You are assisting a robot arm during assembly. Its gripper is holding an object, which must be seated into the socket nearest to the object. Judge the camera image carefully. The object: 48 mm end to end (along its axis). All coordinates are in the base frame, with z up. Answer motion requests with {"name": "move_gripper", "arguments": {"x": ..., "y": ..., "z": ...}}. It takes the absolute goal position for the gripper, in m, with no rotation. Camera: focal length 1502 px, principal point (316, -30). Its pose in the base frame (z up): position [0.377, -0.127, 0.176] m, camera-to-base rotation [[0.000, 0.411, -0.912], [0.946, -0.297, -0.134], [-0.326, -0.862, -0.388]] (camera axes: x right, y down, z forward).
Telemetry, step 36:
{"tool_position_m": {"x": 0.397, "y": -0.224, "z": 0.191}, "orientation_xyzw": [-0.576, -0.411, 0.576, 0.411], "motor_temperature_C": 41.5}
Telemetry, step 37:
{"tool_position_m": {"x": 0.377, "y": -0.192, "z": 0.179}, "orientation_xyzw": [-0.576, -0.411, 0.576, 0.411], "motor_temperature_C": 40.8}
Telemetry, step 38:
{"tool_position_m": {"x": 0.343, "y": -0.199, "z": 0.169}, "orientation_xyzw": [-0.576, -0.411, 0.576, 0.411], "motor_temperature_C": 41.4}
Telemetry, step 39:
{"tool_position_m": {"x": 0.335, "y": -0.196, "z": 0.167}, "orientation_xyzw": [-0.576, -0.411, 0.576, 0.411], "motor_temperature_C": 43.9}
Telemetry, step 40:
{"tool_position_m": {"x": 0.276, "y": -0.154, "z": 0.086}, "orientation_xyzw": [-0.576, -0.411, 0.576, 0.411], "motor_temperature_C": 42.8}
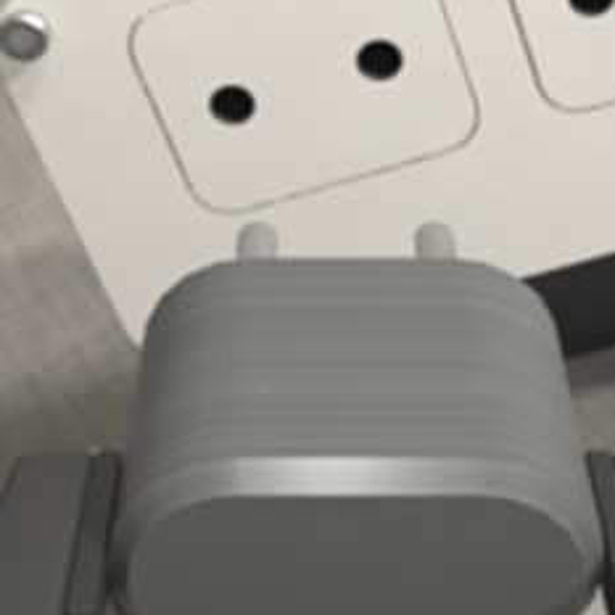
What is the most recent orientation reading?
[-0.576, -0.411, 0.576, 0.411]
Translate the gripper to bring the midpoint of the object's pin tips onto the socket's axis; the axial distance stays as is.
{"name": "move_gripper", "arguments": {"x": 0.276, "y": -0.157, "z": 0.092}}
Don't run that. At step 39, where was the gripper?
{"x": 0.335, "y": -0.196, "z": 0.167}
